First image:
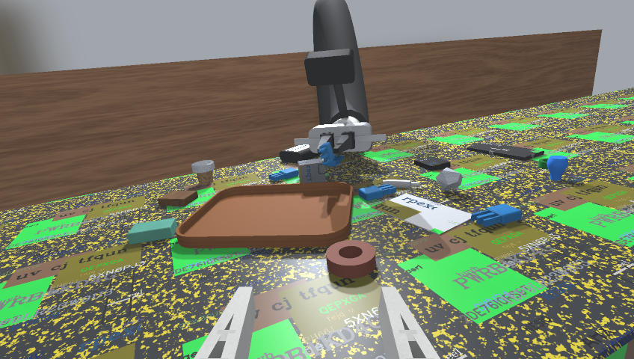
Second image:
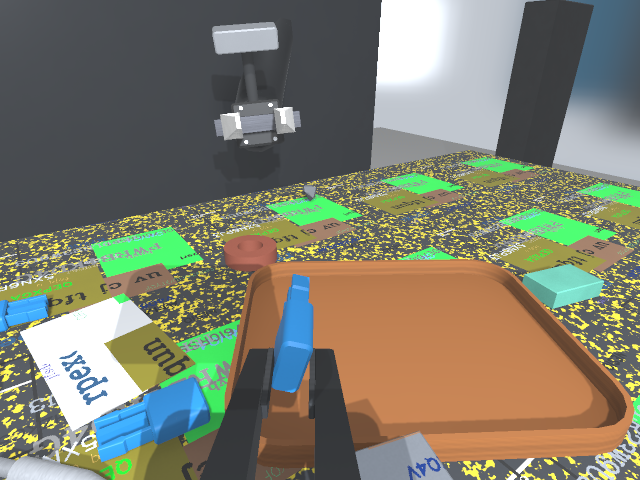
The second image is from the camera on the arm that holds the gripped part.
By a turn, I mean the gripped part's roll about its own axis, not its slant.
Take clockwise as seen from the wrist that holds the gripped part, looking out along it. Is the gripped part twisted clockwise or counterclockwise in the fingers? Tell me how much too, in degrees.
15° clockwise
